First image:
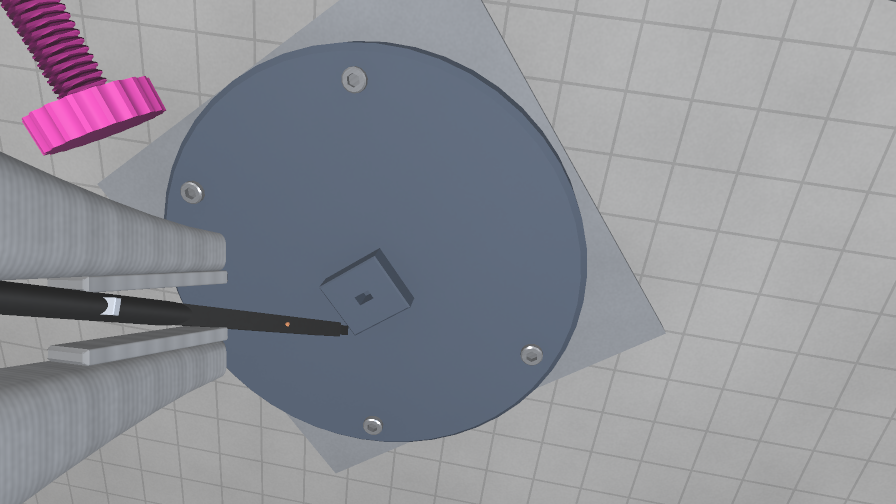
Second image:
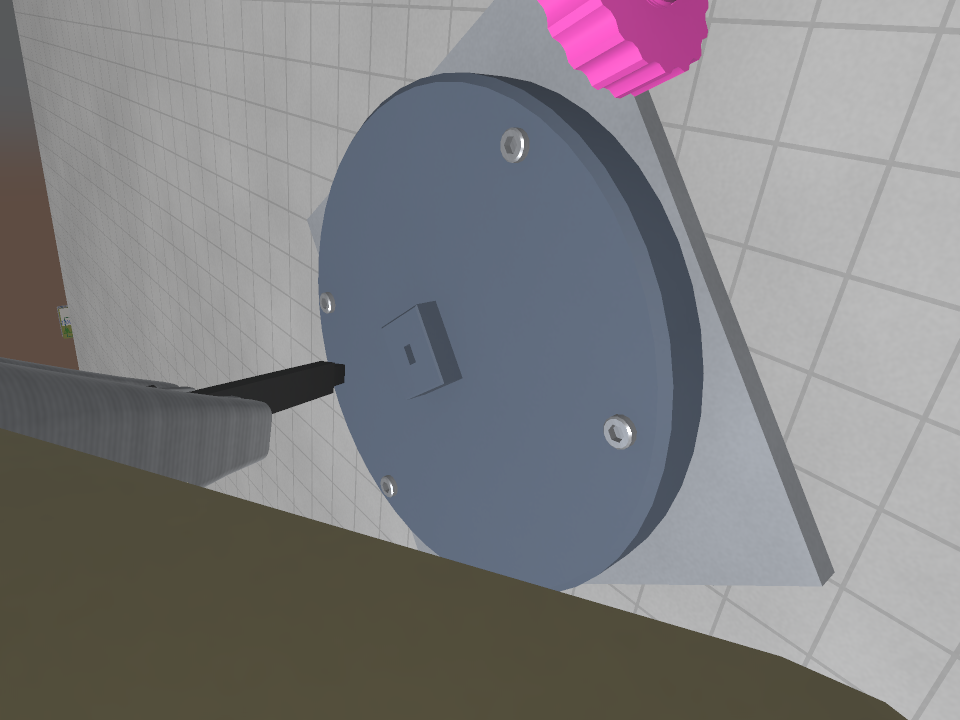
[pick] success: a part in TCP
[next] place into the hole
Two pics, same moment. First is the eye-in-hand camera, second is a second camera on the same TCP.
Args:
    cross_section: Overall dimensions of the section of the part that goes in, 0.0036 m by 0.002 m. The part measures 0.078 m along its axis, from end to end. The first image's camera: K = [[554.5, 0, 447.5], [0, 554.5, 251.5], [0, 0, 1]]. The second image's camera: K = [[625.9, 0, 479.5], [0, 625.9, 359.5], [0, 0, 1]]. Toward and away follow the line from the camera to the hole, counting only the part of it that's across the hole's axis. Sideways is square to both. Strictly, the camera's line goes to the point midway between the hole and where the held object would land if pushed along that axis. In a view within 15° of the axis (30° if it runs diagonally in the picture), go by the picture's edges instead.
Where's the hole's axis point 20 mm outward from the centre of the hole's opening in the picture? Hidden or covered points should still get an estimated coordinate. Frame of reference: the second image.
(325, 375)
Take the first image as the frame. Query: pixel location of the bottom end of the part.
(341, 330)
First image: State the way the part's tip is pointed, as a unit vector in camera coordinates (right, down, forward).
[0.32, 0.18, 0.93]
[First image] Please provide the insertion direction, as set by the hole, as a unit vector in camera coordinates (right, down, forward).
[0.13, -0.38, 0.92]
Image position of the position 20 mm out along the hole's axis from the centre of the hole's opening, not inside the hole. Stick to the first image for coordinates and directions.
(338, 340)
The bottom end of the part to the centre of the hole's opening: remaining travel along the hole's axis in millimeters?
17.2 mm
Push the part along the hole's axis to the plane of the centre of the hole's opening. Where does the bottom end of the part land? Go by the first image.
(362, 294)
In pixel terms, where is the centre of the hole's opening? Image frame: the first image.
(364, 297)
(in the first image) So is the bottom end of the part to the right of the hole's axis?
no
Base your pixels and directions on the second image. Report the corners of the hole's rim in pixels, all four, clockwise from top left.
(403, 347), (409, 343), (415, 362), (410, 365)
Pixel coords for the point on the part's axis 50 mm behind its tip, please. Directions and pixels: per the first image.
(149, 311)
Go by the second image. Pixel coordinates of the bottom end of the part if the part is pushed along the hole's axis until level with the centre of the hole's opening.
(412, 354)
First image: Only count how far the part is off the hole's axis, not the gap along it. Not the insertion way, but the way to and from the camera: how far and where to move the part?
0.7 mm farther from the camera
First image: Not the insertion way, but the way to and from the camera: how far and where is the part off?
0.7 mm too close to the camera
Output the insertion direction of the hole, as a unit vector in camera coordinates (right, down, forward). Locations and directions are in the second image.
[0.74, -0.21, 0.64]
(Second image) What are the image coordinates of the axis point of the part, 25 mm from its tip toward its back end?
(264, 394)
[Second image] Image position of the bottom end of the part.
(340, 373)
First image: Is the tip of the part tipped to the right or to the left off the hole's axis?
right
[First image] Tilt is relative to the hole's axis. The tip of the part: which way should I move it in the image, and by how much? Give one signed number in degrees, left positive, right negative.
27°
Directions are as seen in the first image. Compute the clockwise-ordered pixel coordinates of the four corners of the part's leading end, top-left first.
(333, 325), (348, 325), (348, 335), (333, 334)
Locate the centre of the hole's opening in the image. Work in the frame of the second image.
(409, 354)
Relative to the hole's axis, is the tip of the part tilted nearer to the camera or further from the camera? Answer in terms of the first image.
further
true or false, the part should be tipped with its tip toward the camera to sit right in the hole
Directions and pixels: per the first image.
true
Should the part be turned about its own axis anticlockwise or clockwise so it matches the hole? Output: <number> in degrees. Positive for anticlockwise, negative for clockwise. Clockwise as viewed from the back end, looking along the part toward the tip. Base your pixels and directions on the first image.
28
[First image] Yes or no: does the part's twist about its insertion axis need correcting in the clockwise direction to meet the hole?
No
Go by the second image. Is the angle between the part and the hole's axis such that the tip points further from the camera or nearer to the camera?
further
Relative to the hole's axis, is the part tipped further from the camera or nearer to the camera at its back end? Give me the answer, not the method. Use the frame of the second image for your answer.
nearer
